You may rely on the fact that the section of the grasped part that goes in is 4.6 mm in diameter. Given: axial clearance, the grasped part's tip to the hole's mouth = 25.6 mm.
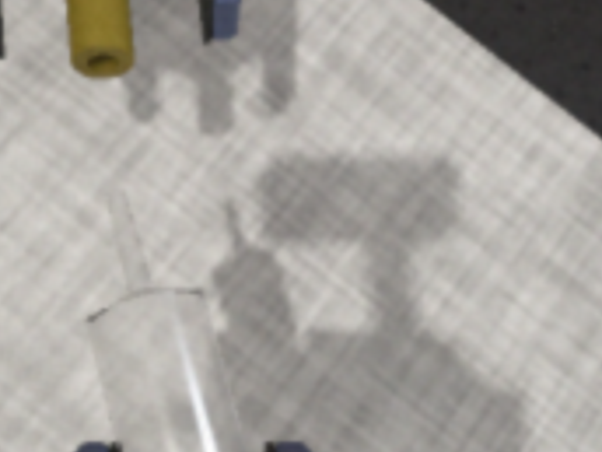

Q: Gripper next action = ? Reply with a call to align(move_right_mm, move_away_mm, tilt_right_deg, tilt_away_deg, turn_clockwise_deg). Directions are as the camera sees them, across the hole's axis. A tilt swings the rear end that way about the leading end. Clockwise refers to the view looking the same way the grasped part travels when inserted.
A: align(-0.3, 1.2, -9, -2, 0)
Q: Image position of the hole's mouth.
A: (103, 63)
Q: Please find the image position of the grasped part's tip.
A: (115, 194)
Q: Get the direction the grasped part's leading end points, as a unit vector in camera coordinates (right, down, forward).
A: [-0.26, -0.96, 0.10]
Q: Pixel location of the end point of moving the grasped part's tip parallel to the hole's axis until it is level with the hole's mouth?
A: (104, 60)
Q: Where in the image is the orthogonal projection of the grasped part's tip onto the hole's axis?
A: (114, 197)
